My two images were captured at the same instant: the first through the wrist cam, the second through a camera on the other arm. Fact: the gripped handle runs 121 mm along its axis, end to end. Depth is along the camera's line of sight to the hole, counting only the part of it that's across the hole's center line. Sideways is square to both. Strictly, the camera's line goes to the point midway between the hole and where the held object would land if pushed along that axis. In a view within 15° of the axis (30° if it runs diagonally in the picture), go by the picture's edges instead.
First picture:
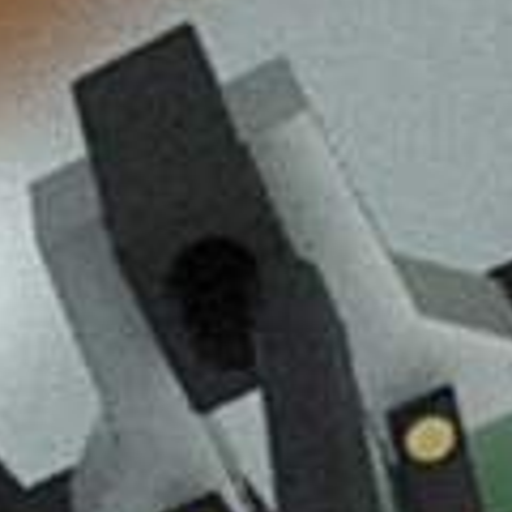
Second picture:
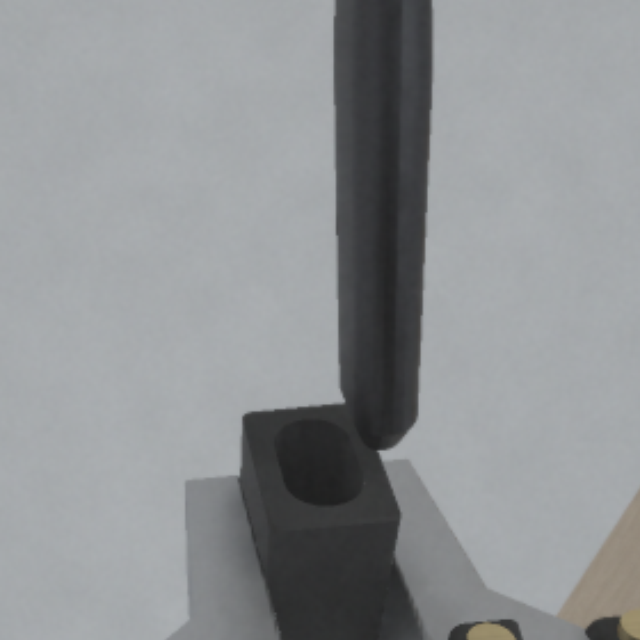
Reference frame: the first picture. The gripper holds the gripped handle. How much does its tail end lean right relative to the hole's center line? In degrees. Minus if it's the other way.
-6
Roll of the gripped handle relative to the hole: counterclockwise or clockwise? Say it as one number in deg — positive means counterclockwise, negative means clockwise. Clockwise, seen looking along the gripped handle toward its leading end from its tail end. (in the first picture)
+1
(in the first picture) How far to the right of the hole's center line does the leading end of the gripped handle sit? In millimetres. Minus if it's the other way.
+6
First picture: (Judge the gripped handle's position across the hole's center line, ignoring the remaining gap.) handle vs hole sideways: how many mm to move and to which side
6 mm, left
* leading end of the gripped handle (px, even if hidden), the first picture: [294, 294]
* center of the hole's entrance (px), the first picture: [224, 306]
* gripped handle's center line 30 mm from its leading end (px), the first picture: [325, 481]
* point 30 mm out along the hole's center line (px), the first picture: [284, 485]
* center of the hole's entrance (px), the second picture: [317, 461]
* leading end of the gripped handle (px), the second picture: [377, 428]
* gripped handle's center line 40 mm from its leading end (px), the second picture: [381, 57]
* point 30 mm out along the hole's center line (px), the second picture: [343, 216]
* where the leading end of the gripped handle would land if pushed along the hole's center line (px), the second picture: [373, 454]
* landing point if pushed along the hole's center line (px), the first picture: [286, 274]
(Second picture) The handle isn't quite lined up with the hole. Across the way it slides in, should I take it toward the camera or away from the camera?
toward
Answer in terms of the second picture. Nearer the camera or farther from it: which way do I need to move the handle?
Nearer the camera.
